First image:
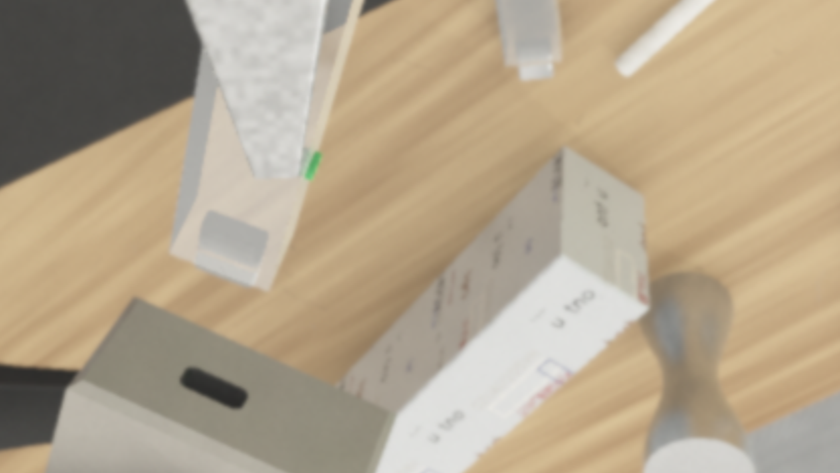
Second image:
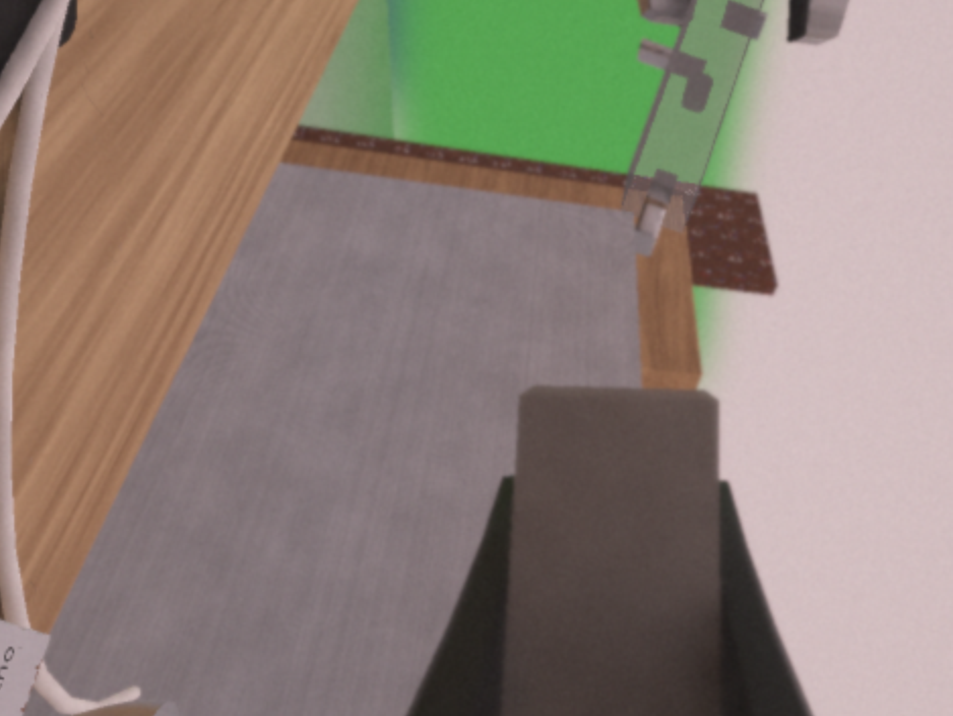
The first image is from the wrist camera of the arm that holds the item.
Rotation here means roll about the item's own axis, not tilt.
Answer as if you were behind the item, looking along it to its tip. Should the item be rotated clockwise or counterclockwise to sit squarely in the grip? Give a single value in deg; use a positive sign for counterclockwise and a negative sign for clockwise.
+14
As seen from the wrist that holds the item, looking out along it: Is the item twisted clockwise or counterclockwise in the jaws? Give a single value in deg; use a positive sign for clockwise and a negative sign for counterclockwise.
+14
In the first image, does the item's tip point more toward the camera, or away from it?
away
